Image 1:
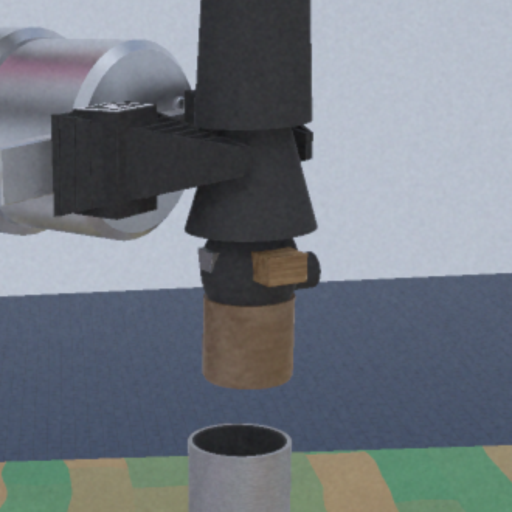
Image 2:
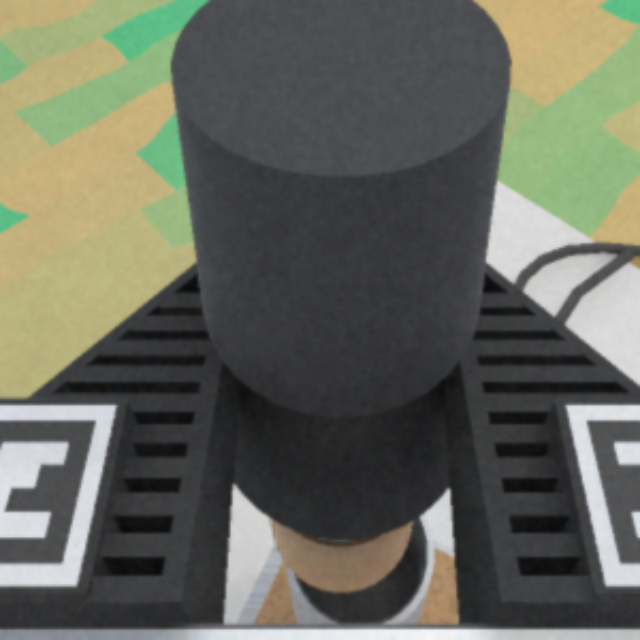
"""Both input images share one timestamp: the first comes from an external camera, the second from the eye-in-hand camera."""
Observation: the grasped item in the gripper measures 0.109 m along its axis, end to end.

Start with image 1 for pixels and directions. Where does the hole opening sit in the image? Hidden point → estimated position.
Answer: x=239, y=440
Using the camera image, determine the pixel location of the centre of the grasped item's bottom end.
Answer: x=247, y=376
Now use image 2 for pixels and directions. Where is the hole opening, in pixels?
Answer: x=359, y=547
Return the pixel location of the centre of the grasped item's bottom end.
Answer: x=341, y=514
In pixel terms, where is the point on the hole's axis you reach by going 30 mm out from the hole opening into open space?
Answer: x=361, y=493
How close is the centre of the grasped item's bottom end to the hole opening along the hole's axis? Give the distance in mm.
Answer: 19.2 mm
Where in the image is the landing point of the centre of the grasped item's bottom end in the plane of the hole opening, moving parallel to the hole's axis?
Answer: x=341, y=547
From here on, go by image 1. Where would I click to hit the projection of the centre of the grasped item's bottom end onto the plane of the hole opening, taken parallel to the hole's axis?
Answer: x=246, y=436
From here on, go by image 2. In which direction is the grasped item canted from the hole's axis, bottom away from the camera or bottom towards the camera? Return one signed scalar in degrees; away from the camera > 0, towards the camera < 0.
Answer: -1
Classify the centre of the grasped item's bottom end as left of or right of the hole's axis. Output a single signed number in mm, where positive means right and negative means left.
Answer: -3.6
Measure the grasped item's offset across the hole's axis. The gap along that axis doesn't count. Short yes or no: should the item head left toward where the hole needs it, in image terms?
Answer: No
